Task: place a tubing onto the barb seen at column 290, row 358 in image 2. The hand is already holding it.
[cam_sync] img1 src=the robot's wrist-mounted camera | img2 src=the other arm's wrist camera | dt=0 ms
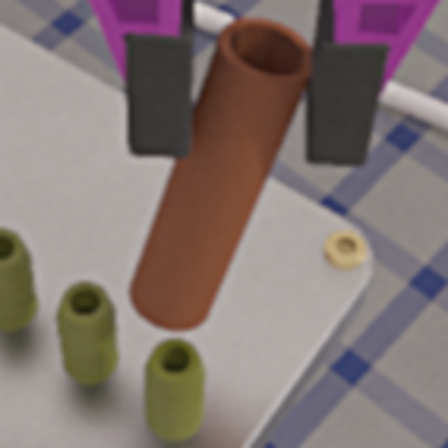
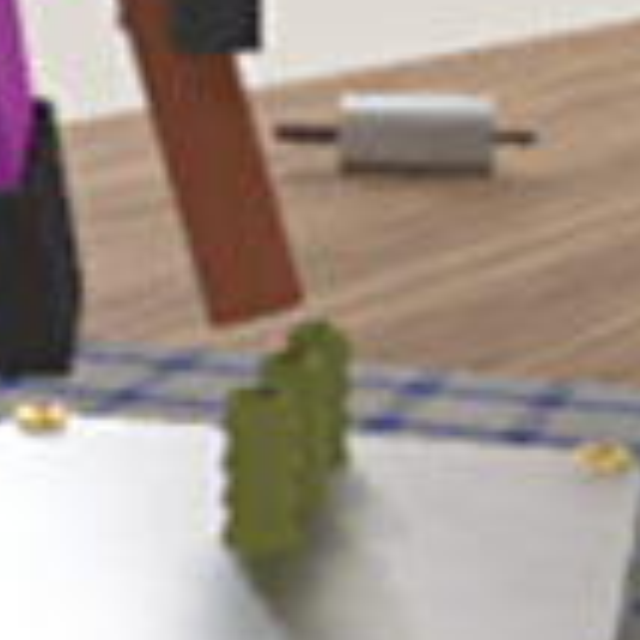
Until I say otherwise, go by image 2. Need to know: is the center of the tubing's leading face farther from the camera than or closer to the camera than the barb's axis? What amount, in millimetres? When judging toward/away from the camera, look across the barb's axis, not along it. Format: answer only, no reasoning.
11 mm farther
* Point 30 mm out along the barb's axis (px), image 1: (73, 181)
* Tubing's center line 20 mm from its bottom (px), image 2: (212, 153)
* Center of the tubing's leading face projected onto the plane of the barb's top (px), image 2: (258, 334)
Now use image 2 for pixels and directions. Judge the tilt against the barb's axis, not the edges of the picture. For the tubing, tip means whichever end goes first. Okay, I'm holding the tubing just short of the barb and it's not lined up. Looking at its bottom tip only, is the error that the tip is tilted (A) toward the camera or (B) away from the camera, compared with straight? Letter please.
A
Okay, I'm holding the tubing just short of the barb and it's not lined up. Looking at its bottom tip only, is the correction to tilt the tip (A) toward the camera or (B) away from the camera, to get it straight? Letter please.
B
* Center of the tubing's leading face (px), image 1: (169, 299)
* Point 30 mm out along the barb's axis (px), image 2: (292, 95)
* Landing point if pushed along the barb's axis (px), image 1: (169, 307)
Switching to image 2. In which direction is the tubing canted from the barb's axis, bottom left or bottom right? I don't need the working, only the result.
Right
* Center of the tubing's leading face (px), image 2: (258, 316)
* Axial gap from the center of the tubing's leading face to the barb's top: 2 mm
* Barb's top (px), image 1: (85, 302)
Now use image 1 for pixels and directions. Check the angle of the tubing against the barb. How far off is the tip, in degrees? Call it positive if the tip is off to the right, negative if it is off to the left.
-15°
